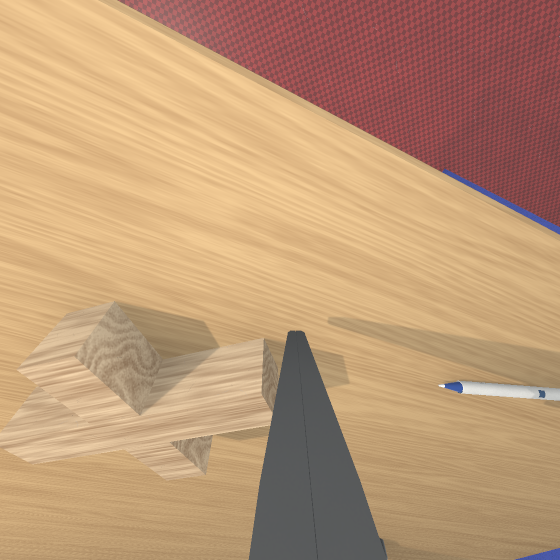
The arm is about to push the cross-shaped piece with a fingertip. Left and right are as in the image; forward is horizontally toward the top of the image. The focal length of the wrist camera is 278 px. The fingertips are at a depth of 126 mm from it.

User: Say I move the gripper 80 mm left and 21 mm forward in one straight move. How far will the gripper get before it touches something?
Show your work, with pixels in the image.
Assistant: Path of the gripper's tip: [295, 333] to [102, 299]
Height above the table: 15 mm to 15 mm
Nothing is in the way.
Answer: All the way

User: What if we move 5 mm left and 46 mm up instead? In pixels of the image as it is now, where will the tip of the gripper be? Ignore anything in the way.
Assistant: [287, 438]
